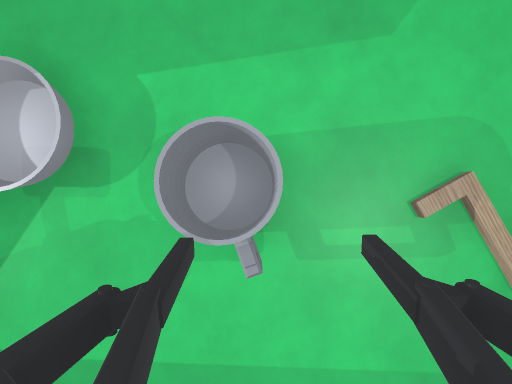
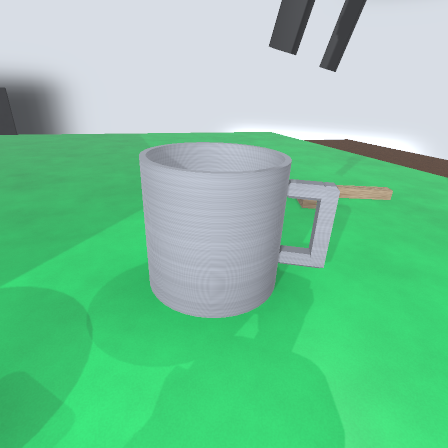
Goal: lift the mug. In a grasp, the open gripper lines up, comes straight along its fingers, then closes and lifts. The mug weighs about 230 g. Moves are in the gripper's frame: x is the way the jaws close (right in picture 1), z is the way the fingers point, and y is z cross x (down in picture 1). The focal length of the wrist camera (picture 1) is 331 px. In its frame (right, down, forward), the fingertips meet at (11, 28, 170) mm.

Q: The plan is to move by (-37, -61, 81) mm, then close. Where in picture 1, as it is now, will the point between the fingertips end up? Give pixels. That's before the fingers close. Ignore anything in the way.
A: (218, 122)

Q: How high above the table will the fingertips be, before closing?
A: 70 mm

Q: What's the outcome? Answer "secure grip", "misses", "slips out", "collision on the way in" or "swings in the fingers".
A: slips out

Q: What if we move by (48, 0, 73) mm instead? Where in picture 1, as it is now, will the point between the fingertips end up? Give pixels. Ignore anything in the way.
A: (338, 206)

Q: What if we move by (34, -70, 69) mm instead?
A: (322, 106)

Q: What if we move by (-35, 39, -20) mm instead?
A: (208, 339)

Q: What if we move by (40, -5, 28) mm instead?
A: (342, 218)
